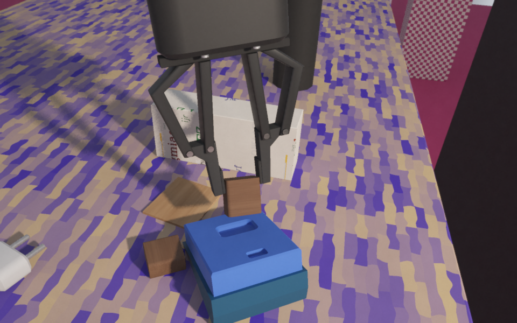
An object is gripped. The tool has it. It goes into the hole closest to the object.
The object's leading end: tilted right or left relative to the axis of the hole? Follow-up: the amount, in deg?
2° left

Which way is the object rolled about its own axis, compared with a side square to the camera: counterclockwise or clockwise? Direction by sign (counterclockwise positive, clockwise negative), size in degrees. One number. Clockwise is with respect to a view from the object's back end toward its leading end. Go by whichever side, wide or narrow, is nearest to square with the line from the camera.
16

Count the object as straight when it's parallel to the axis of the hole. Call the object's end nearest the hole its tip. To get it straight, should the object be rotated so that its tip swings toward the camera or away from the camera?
Away from the camera

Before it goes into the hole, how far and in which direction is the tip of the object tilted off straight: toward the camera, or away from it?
13° toward the camera

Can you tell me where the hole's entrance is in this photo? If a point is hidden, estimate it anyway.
[236, 227]

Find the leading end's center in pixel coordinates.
[242, 213]

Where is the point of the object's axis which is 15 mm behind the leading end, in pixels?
[241, 194]

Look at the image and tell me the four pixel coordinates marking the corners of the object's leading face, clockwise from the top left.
[223, 213], [256, 209], [262, 213], [228, 217]

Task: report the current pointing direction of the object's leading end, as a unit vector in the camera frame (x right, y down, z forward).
[0.06, 0.99, 0.10]

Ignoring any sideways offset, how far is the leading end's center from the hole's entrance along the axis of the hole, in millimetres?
13.4 mm

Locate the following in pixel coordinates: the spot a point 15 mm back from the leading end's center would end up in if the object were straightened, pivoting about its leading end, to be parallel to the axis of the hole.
[241, 196]

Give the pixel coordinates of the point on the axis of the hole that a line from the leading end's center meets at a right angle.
[235, 212]

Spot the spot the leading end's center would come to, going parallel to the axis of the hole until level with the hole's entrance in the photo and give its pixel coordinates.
[244, 228]

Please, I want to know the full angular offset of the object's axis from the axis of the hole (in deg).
13
